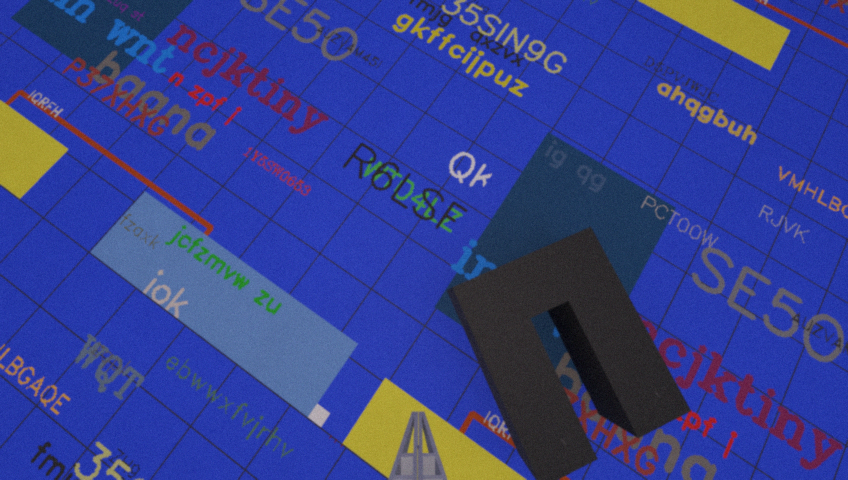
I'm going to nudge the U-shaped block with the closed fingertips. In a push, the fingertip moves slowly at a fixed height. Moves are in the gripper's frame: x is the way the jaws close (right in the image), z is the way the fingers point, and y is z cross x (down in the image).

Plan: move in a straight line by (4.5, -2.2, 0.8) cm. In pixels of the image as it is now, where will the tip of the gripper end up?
(514, 361)

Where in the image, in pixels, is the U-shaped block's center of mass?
(550, 337)

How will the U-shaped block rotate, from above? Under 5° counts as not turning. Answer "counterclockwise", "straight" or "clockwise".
straight

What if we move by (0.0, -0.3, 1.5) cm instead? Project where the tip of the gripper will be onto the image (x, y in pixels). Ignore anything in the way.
(418, 388)
